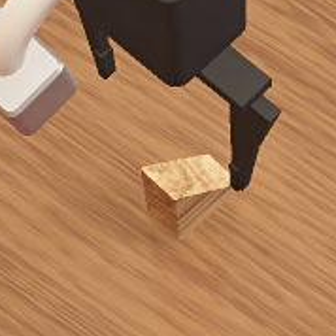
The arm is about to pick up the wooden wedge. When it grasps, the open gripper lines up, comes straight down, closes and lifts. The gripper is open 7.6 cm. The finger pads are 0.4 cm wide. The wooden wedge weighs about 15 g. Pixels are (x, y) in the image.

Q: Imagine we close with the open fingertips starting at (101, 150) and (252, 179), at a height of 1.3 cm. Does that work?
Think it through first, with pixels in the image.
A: Way in: clear.
The fingers overlap it by 1.0 cm from their tips.
They meet a corner or a slope.
That's too steep for friction to hold.
Answer: No
